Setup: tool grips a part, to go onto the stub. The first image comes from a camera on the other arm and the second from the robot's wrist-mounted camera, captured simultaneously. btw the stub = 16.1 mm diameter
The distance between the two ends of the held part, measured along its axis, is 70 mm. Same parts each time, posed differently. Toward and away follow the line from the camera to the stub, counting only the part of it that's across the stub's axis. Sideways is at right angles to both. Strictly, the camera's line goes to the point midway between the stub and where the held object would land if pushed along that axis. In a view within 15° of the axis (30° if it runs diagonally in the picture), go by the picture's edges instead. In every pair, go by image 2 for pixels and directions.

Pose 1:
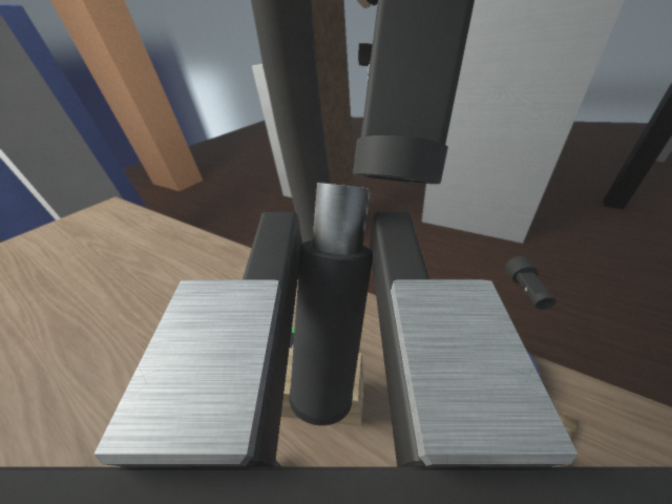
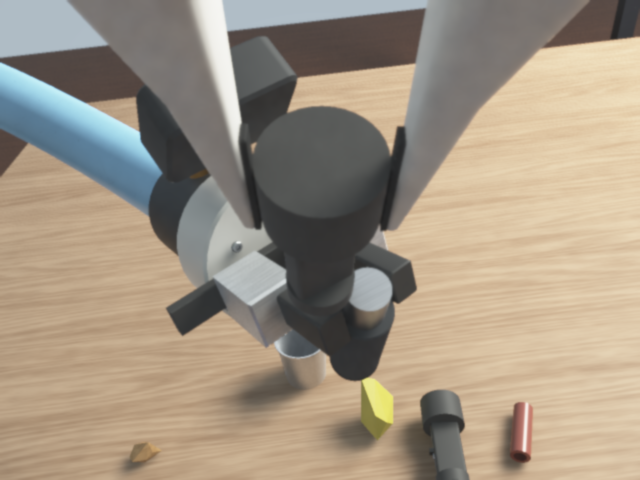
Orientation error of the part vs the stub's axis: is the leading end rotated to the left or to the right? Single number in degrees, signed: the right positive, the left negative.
0.0

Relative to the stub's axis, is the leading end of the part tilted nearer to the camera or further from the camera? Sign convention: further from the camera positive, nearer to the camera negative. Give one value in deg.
+0.4

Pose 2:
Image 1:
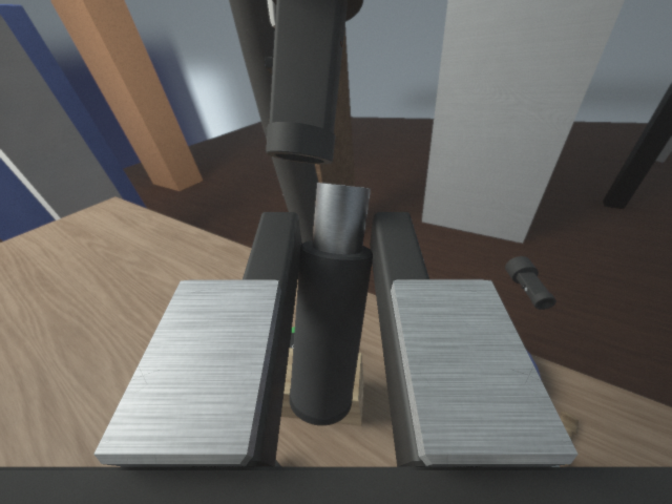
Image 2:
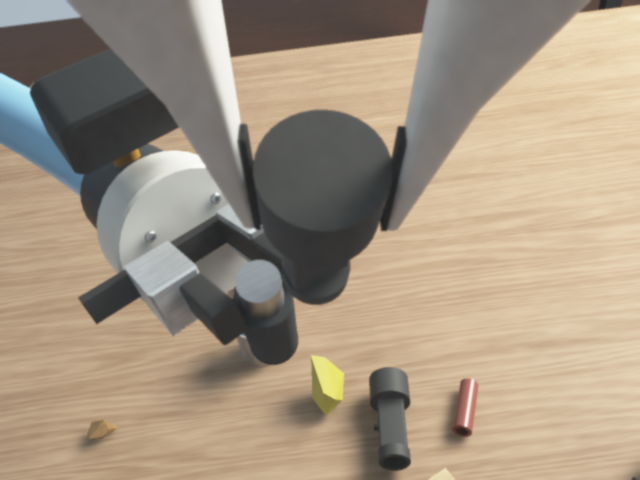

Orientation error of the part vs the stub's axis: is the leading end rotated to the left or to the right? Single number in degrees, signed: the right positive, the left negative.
-1.0

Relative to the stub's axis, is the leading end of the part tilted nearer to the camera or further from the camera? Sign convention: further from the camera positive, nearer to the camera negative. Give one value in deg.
+3.0

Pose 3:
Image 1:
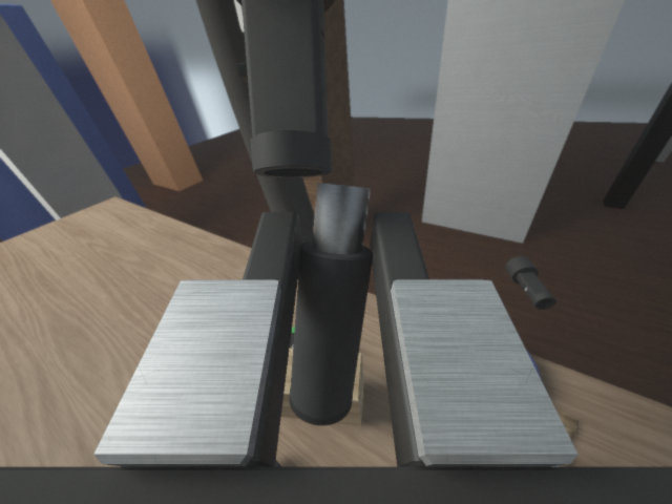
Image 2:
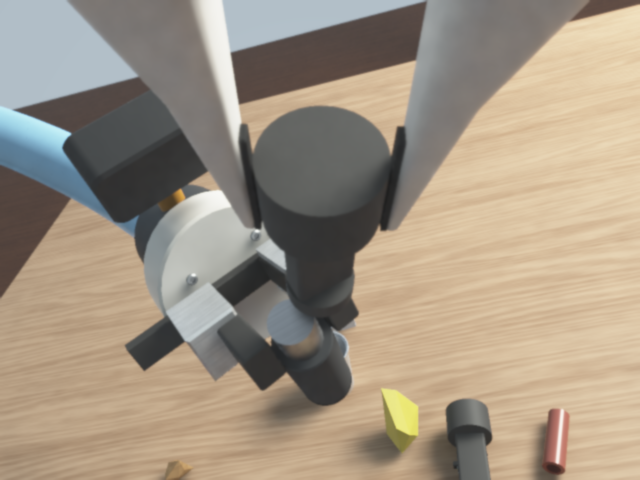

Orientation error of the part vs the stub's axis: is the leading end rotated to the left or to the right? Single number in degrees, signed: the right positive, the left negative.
-9.0

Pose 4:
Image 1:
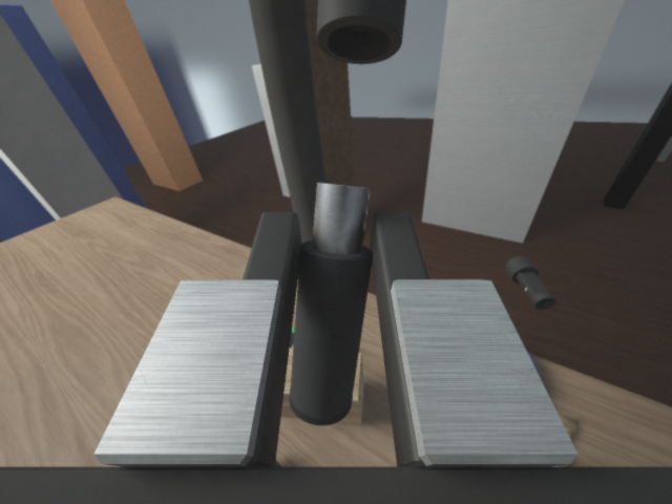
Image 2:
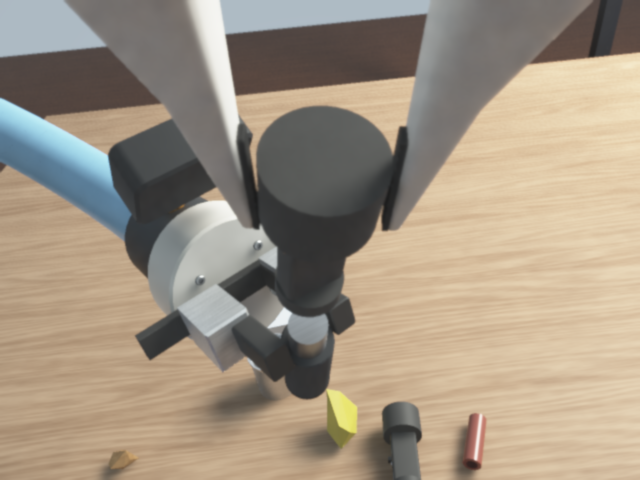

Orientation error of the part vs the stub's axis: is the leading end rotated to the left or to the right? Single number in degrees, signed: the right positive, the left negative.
-2.7

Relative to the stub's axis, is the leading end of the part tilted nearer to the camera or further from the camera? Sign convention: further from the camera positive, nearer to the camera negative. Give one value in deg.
-0.1

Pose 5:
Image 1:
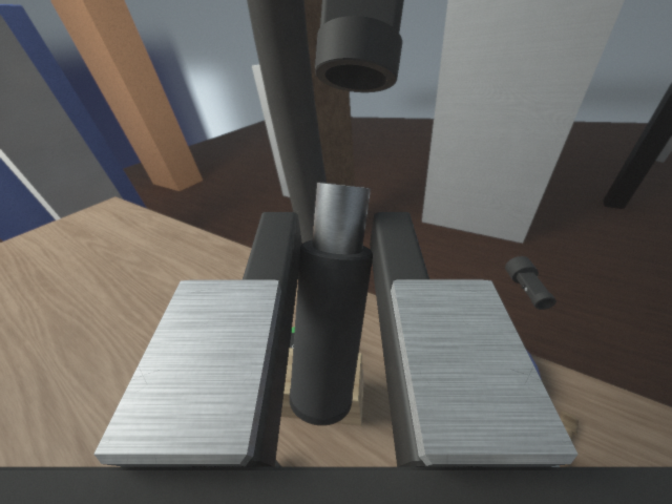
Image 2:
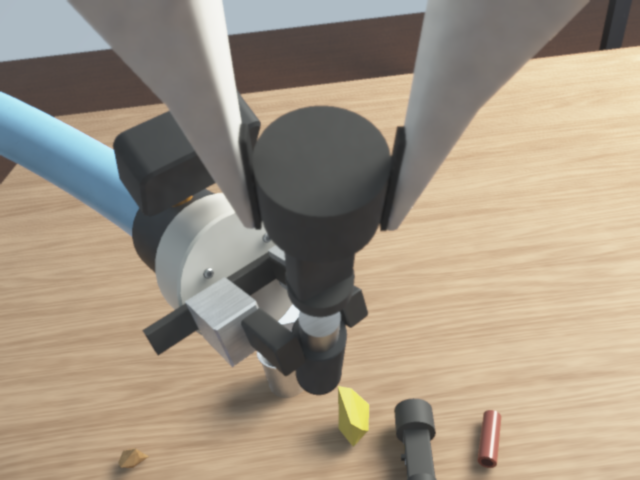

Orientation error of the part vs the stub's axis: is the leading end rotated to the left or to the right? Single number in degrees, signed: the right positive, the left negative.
0.0

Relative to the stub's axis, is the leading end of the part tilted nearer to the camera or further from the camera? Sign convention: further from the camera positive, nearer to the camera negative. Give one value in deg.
0.0
